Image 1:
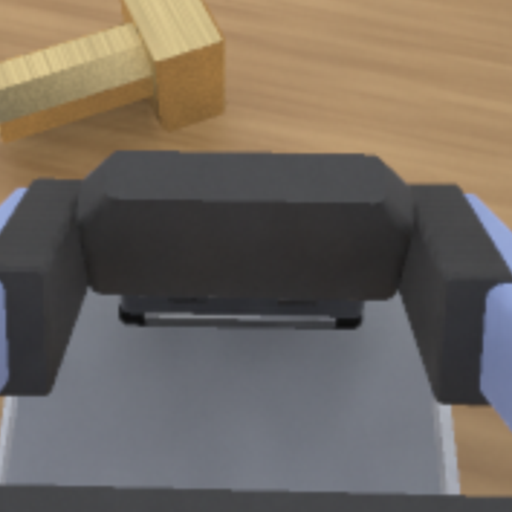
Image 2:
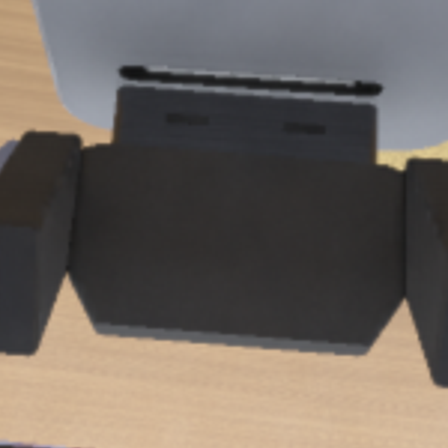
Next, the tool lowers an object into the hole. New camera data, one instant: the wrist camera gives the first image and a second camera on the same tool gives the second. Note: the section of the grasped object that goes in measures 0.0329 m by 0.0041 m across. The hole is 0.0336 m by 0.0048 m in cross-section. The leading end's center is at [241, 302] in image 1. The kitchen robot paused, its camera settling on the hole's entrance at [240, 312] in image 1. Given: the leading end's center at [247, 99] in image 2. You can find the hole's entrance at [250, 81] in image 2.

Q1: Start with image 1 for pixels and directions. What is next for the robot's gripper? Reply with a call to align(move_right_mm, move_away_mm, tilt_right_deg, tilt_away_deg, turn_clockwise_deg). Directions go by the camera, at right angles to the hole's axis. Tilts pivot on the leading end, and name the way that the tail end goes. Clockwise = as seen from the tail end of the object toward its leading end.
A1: align(-0.3, -0.1, 0, 0, 0)
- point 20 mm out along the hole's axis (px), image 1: [240, 236]
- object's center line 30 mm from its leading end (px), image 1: [244, 177]
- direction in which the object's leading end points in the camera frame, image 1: [0.02, 0.60, 0.80]
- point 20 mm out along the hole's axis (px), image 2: [241, 233]
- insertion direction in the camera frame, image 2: [0.07, -0.92, 0.40]
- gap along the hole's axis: 3 mm
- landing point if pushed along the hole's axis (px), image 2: [248, 81]
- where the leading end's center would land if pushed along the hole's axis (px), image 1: [241, 311]
